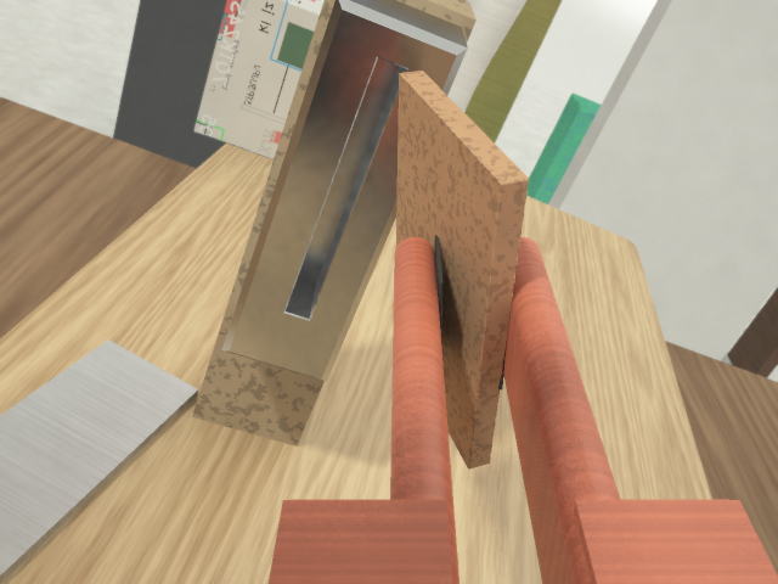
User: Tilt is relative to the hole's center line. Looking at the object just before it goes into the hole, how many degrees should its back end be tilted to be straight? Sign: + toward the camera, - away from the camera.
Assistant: +5°

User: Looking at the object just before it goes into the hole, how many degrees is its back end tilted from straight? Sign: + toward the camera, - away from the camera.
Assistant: -5°

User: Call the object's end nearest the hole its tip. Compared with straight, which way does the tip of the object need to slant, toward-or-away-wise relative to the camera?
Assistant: Away from the camera

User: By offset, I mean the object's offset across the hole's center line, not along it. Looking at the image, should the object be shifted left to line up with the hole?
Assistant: Yes

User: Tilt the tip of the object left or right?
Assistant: Right

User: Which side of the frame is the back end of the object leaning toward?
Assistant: Right

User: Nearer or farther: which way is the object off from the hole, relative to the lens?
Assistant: Nearer

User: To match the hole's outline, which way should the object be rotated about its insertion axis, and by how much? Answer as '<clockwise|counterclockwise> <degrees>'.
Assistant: clockwise 21

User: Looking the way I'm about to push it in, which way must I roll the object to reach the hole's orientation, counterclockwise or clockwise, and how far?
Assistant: Clockwise, 21°.
